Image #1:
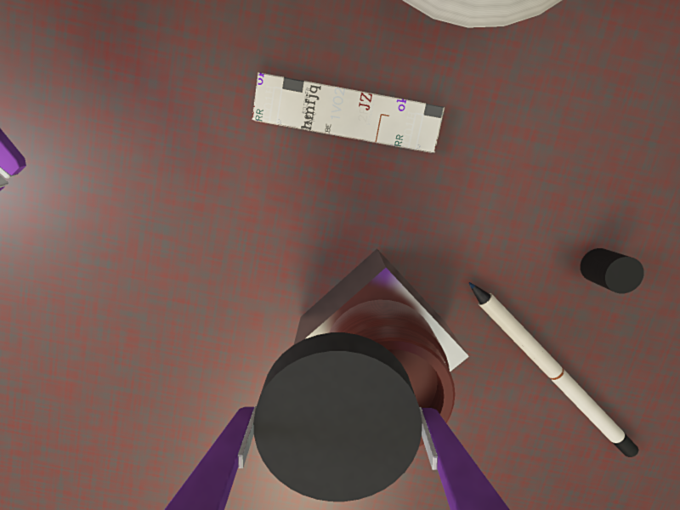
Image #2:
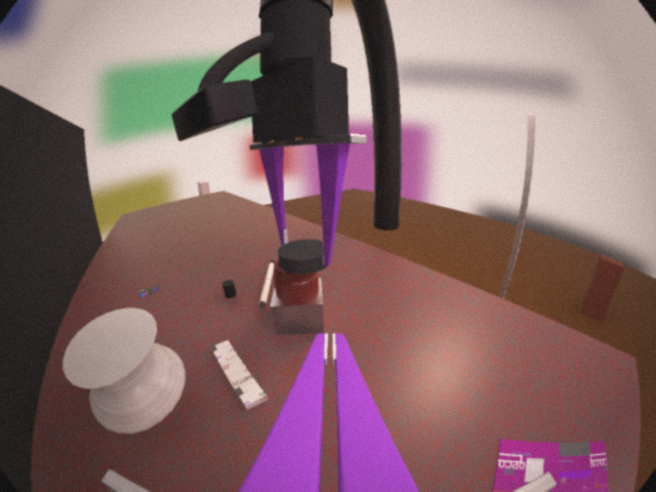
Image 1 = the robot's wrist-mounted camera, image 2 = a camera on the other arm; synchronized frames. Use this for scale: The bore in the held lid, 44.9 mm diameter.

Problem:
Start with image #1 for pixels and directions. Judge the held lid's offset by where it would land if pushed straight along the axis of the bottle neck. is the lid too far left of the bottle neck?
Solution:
yes
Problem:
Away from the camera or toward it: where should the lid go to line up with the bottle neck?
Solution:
Away from it
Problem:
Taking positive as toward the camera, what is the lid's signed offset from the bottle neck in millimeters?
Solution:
+4.8 mm
